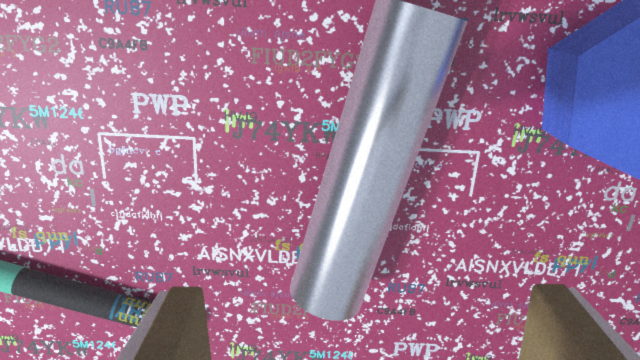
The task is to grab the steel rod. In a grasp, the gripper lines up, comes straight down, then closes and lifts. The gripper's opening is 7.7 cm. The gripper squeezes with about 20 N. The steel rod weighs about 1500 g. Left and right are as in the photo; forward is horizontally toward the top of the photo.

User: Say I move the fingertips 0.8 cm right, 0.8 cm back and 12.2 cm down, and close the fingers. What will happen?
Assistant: It slips out of the fingers as they lift.

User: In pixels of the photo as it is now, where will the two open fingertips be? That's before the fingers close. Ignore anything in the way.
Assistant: (281, 176) and (438, 174)
